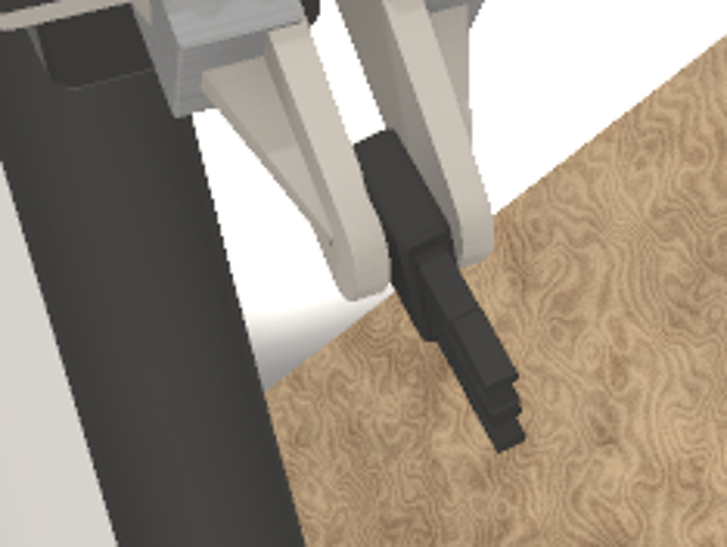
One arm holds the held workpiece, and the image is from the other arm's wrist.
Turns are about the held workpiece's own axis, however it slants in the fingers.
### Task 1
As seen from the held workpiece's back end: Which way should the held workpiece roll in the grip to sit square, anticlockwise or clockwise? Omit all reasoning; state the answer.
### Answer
Anticlockwise
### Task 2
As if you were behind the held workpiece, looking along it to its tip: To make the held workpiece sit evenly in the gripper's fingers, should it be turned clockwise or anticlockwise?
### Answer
Anticlockwise
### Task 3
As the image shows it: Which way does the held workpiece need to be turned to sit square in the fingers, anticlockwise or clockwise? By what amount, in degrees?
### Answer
14.2° clockwise
